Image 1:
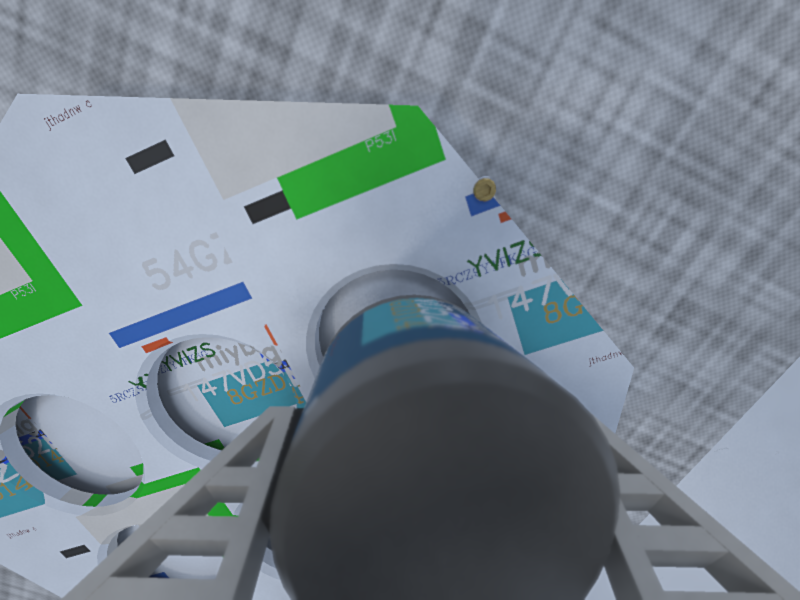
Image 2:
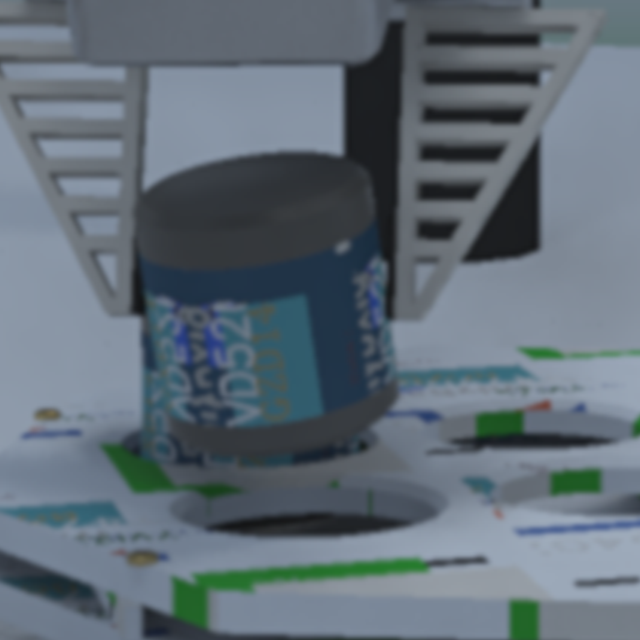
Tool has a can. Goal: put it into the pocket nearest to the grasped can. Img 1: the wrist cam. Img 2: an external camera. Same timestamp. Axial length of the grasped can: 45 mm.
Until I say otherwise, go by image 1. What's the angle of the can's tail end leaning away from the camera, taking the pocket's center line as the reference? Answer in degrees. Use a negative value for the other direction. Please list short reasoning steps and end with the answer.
Leading end at [410, 380]
30 mm back along its center line: [432, 458]
If it were straight, that would be at [411, 484]
The difference has a component of 24.0 px towards the camera
At about 4.94 px/mm, that's 24.0 / 4.94 = 4.9 mm
Its tail end leans asin(4.9 / 30) = 9° that way, so its leading end points away from the camera
Answer: -9
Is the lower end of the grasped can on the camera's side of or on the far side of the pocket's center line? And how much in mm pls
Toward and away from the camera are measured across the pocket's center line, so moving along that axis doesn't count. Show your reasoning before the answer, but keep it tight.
Image 1: leading end at [410, 380], pocket at [395, 351]
Image 2: leading end at [285, 417], pocket at [310, 505]
Let g be the gap along the axis, d the offset away from image 1's camera, and s the offset to the right in image 1
s ≈ 4.2 mm
In image 1 it looks 6.6 mm out along the axis: 0.47 g + 0.88 d - 0.04 s = 6.6
In image 2 it looks 15.9 mm out along the axis: 0.97 g + 0.23 d + 0.04 s = 15.9
Solving: g = 16.5 mm, d = -1.1 mm
Answer: camera's side, 1.1 mm
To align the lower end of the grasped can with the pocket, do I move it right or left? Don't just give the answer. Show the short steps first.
Leading end at [410, 380], pocket at [395, 351]
Gap along the axis ≈ 16.4 mm
Pushed straight in, it lands at [410, 348]
Its miss has a component of 14.9 px right
Scale that way ≈ 3.52 px/mm
Offset = 14.9 / 3.52 = 4.2 mm
Answer: left
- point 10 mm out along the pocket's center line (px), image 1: [393, 369]
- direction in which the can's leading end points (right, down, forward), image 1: [-0.09, -0.18, 0.98]
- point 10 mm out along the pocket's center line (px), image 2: [309, 451]
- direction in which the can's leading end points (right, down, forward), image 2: [0.10, 0.95, 0.29]
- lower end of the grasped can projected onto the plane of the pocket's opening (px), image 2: [286, 505]
